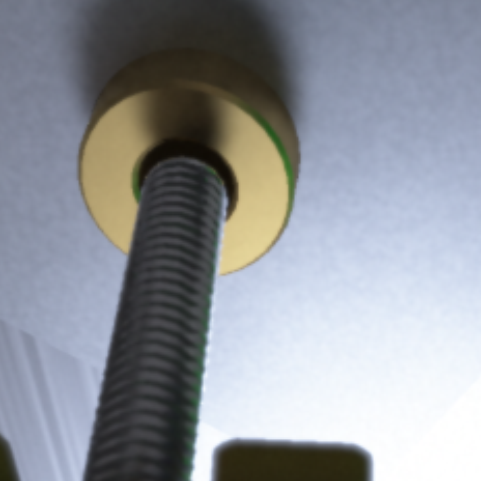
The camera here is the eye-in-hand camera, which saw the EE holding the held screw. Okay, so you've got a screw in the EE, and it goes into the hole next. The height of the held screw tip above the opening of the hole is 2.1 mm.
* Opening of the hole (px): (185, 187)
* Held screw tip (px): (184, 193)
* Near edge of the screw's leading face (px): (194, 157)
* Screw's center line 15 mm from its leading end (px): (164, 321)
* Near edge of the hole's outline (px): (196, 145)
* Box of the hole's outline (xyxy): [136, 142, 233, 230]
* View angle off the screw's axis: 31 deg
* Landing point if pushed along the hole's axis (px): (189, 178)
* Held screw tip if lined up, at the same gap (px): (180, 203)
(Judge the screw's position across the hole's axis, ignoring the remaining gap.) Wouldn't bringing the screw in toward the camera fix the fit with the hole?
No
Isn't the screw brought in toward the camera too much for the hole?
Yes
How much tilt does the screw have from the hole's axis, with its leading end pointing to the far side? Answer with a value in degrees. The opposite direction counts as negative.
+1
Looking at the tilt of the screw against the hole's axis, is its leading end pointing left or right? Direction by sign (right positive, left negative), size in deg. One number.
-3
